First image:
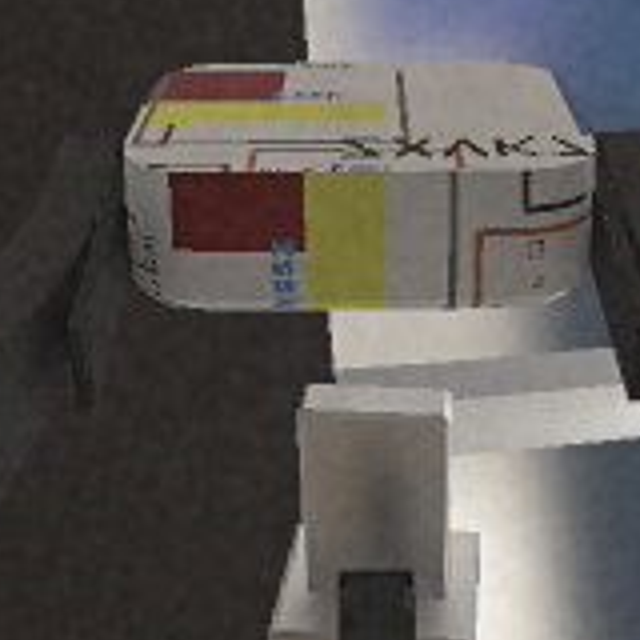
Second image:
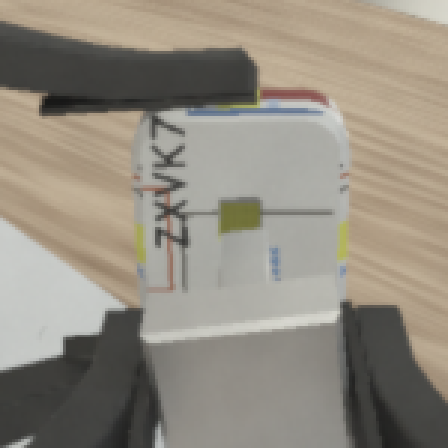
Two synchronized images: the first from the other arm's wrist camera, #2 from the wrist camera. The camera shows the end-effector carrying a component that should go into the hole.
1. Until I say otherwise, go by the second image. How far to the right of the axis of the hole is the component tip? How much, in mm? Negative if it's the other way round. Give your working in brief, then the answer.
Tip at (250, 279), hole at (240, 244)
Gap along the axis ≈ 21.8 mm
Pushed straight in, it lands at (249, 229)
Its miss has a component of 9.5 px right
Scale that way ≈ 5.29 px/mm
Offset = 9.5 / 5.29 = 1.8 mm
Final answer: +1.8
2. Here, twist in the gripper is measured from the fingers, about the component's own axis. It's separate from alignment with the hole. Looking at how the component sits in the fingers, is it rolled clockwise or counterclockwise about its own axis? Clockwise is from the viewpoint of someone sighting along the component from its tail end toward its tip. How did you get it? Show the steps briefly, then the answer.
Across its tip, its midline runs from (231, 281) to (268, 277)
Square in the fingers, that would run from (231, 279) to (268, 279)
So it's rolled about 7° counterclockwise
Final answer: counterclockwise
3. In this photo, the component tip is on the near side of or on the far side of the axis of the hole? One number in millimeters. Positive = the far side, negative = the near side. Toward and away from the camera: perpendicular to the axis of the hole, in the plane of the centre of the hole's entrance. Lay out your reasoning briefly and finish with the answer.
The second image: tip at (250, 279), hole at (240, 244)
The first image: tip at (375, 399), hole at (347, 243)
Let g be the gap along the axis, d the offset away from the second image's camera, and s the offset to the right in the second image
s ≈ 1.8 mm
In the second image it looks 5.9 mm out along the axis: 0.4 g + 0.92 d - 0.01 s = 5.9
In the first image it looks 19.4 mm out along the axis: 0.92 g - 0.39 s = 19.4
Solving: g = 21.8 mm, d = -3.1 mm
Final answer: -3.1
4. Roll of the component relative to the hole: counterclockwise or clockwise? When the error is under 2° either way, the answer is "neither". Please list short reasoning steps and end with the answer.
Across its tip, its midline runs from (231, 281) to (268, 277)
Matched to the hole, that would run from (231, 279) to (268, 279)
So it's rolled about 7° counterclockwise
Final answer: counterclockwise
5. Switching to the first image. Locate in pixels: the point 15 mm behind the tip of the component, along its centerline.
(377, 499)
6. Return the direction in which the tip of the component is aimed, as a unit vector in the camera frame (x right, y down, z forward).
[0.01, -0.95, -0.30]
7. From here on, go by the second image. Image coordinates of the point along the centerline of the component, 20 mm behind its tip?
(251, 336)
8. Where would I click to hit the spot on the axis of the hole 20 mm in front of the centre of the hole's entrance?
(239, 291)
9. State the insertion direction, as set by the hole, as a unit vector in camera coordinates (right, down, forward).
[-0.07, -0.45, 0.89]
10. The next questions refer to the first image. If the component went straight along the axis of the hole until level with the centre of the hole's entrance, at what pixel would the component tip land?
(374, 236)
